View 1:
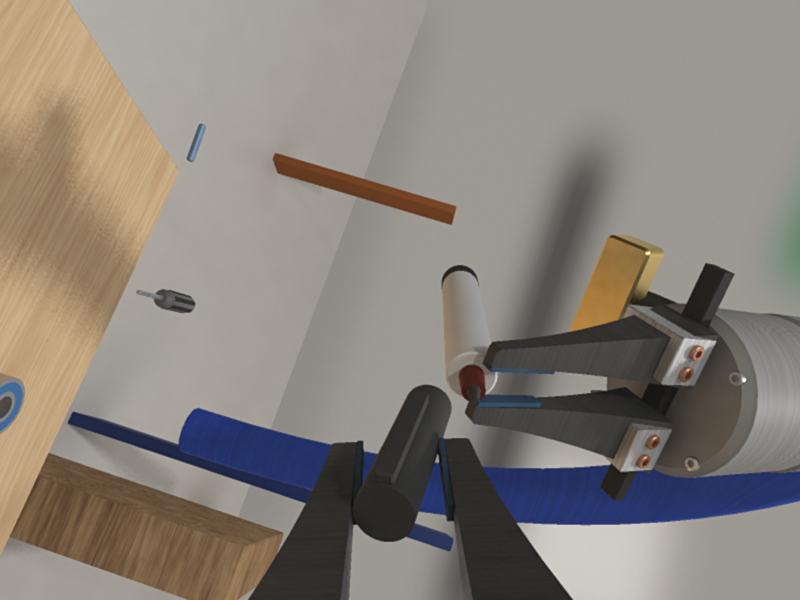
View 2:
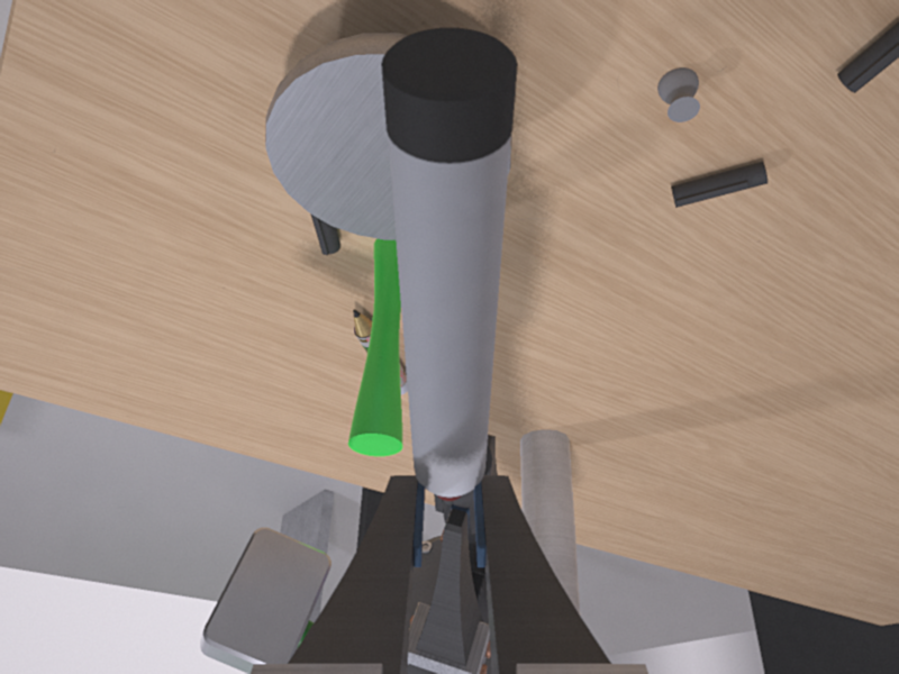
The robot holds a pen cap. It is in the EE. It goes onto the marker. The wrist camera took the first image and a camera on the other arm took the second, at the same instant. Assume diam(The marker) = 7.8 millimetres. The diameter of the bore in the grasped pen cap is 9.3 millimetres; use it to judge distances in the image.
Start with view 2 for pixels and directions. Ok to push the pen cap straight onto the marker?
Not yet. Swing the pen cap's back end 10° towards the camera, pivoting on its leading end. Move the pen cap 4 mm left and 12 mm towards the camera. Then guide it straight on.
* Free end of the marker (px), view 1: (474, 401)
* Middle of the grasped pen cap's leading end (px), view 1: (428, 405)
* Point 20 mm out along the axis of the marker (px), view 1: (479, 440)
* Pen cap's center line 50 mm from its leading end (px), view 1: (384, 512)
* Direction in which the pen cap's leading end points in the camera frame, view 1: [0.22, -0.28, 0.93]
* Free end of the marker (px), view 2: (449, 500)
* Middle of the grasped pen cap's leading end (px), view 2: (466, 458)
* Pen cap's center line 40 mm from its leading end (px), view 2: (464, 504)
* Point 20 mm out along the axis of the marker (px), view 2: (449, 536)
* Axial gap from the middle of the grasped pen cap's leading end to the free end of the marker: 2 mm
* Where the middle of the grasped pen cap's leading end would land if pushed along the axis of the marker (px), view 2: (466, 455)
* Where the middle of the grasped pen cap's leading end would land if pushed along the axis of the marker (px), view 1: (428, 402)

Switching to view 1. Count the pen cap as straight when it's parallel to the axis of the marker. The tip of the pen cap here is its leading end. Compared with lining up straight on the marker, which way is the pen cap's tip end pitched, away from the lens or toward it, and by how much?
Away from the lens, 3°
